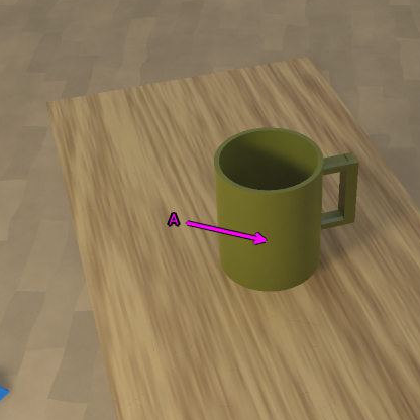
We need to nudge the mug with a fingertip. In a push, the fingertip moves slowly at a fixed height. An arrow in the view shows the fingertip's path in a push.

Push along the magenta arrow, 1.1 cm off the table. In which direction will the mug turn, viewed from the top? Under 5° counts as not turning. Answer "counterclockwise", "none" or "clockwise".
none
